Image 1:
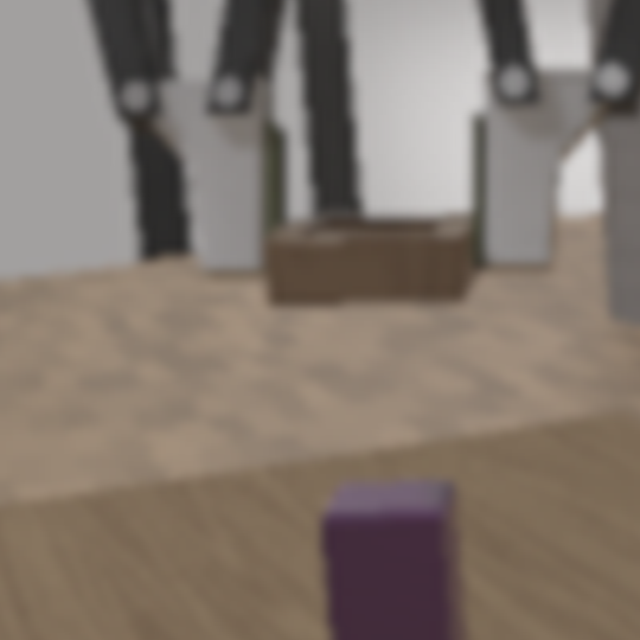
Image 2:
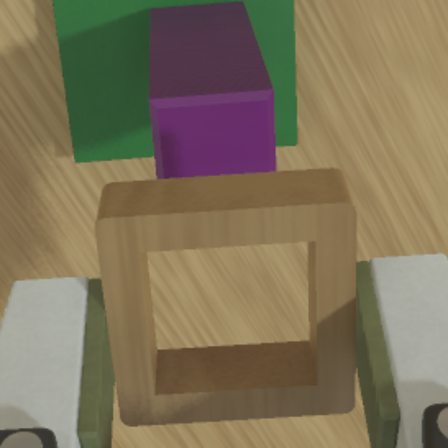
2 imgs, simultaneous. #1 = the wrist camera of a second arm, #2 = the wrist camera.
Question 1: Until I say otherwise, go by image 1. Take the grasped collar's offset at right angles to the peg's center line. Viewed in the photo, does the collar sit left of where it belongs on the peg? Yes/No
No

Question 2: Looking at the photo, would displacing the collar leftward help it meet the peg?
Yes

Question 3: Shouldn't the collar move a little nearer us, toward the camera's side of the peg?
Yes

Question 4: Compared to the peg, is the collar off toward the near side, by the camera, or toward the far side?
Toward the far side, 4.3 mm.

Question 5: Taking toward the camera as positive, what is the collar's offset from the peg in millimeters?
-4.3 mm

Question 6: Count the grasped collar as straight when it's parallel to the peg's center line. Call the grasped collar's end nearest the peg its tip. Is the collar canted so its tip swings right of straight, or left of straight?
Left
